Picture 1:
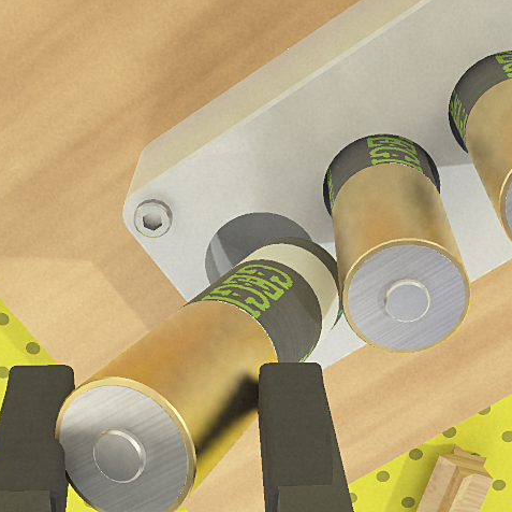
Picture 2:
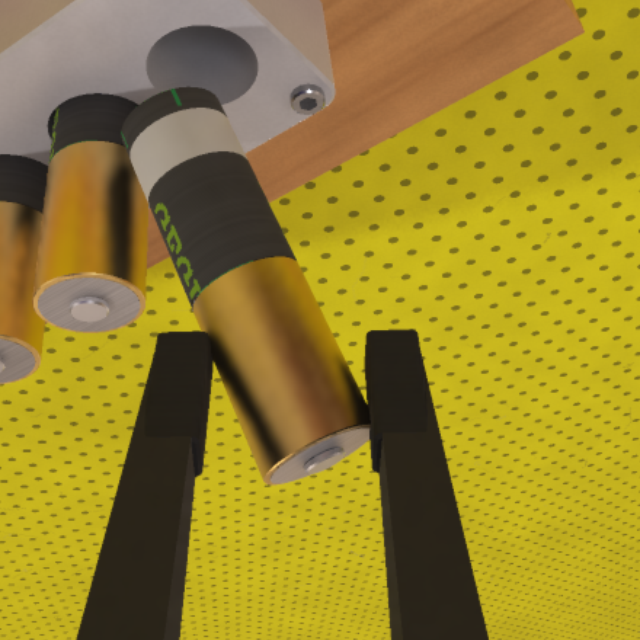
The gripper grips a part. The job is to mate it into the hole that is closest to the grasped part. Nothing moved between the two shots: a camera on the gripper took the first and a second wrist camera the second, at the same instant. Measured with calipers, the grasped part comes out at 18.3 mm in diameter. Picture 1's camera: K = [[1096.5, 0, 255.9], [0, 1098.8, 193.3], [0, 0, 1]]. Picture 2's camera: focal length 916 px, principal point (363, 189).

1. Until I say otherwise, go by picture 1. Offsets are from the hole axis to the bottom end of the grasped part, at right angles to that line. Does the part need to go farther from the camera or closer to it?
Farther from the camera, by 1 mm.
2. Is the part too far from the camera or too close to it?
Too close to the camera, by 1 mm.
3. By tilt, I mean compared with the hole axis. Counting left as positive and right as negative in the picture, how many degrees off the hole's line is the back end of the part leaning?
19°
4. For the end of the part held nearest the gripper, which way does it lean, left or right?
left
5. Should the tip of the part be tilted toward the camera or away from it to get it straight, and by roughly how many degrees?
Toward the camera, 10°
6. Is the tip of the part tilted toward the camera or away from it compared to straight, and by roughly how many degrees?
Away from the camera, 10°
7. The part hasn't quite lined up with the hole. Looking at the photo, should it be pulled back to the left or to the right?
It should be pulled back to the left.
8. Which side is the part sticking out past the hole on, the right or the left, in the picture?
right
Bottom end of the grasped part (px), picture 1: (295, 288)
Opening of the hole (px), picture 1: (261, 264)
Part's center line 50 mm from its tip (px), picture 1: (175, 402)
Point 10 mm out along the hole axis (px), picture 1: (260, 290)
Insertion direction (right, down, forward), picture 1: [0.02, -0.38, 0.92]
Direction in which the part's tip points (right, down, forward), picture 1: [0.34, -0.21, 0.92]
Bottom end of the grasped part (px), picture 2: (171, 120)
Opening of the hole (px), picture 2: (202, 68)
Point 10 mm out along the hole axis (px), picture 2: (203, 106)
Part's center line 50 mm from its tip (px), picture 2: (282, 366)
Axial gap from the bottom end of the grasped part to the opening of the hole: 0.012 m
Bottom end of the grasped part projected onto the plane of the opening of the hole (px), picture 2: (171, 75)
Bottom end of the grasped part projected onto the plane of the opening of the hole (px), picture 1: (294, 258)
